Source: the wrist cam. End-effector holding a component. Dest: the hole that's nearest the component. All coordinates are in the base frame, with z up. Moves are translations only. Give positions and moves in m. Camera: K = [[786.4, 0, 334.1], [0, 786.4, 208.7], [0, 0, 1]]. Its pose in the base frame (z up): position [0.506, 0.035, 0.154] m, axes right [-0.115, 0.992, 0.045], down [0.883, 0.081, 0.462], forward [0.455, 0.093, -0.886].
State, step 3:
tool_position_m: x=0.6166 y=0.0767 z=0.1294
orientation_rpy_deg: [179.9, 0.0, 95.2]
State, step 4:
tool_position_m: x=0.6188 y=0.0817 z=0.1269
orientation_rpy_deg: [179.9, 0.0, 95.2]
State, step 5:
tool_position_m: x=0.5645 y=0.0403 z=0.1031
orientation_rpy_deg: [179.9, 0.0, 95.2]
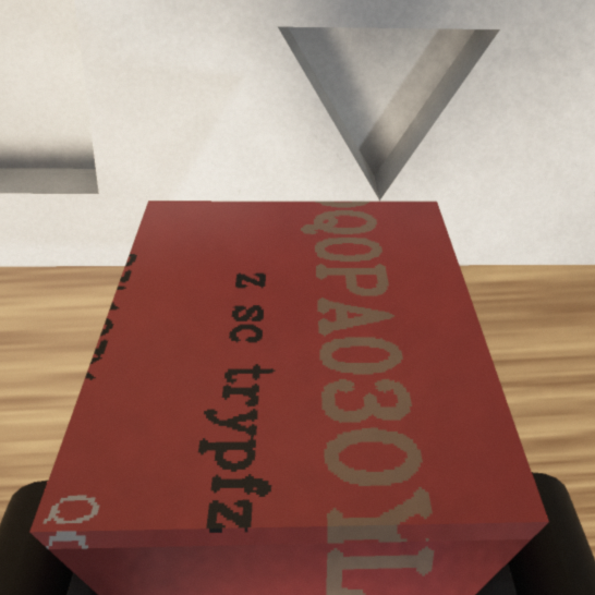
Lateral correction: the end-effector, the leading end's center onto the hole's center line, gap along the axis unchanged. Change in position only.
x=-0.0127 y=0.0152 z=0.0000

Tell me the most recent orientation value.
[179.9, 0.0, 95.2]
